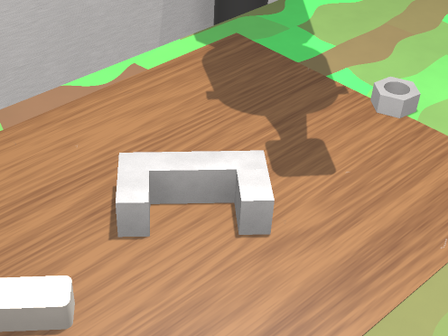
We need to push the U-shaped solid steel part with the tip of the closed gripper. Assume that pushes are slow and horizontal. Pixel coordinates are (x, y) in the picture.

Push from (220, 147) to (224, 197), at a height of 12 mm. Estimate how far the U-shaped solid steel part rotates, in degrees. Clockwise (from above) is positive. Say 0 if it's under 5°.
25
